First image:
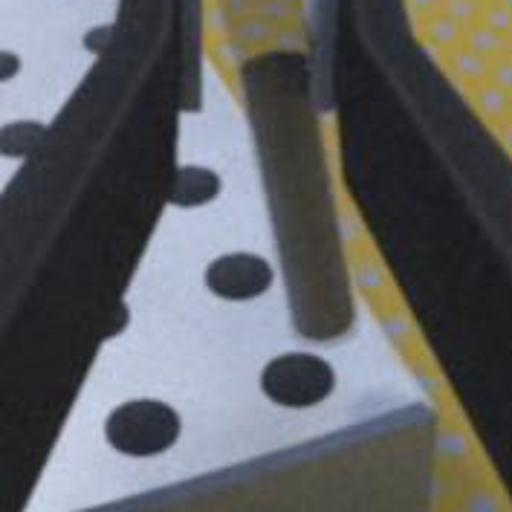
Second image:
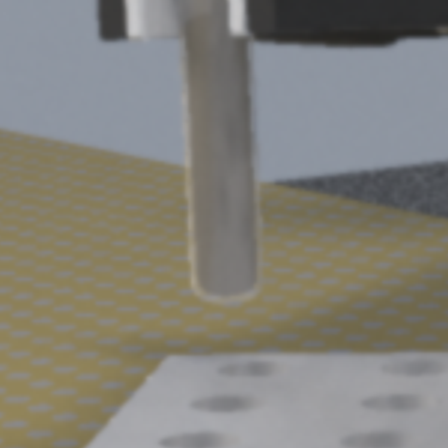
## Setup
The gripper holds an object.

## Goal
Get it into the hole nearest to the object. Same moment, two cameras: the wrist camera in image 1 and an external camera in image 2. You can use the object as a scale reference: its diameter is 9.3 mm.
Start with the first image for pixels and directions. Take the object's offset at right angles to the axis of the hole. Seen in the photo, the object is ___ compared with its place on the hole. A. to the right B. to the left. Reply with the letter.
A
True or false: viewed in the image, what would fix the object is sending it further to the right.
False
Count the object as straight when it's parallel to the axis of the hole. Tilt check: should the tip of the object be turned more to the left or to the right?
left
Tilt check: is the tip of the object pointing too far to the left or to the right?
right
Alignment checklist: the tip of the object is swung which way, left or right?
right
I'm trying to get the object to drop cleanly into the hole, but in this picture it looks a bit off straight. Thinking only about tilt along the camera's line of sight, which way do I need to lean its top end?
Toward the camera
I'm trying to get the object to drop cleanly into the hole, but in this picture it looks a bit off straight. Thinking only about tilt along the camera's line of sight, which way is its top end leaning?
Away from the camera
